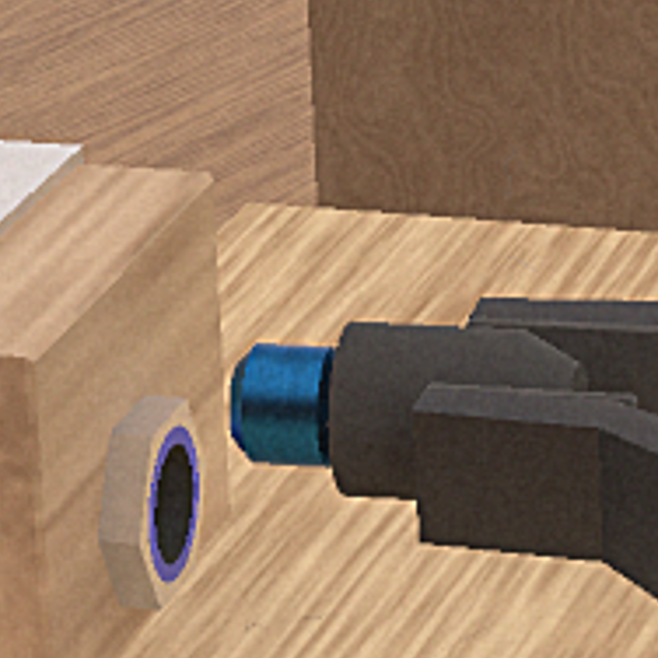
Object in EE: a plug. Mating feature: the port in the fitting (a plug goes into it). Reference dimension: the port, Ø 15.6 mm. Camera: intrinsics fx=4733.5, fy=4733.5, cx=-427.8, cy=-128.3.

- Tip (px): (239, 402)
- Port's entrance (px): (173, 504)
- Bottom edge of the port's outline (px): (169, 565)
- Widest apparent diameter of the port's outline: 122 px
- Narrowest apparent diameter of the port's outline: 38 px
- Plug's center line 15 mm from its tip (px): (356, 409)
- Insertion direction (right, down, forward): [-0.90, -0.03, 0.43]
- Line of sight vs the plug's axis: 76 degrees
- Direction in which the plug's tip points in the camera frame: [-0.92, -0.01, 0.39]
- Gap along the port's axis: 10 mm
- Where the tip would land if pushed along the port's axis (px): (160, 395)
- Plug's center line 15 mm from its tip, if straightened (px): (355, 412)
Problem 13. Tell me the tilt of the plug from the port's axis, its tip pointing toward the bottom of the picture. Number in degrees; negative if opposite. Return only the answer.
+2
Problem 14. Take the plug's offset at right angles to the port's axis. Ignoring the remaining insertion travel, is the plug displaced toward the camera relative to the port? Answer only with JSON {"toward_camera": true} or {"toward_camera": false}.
{"toward_camera": true}
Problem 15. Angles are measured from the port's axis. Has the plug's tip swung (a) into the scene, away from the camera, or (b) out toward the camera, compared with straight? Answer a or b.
b
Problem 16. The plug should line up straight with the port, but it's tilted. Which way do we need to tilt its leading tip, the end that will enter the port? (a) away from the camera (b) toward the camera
a
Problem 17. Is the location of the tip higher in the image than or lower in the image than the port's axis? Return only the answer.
Higher
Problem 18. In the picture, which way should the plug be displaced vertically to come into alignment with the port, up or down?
Down
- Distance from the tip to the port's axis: 16 mm
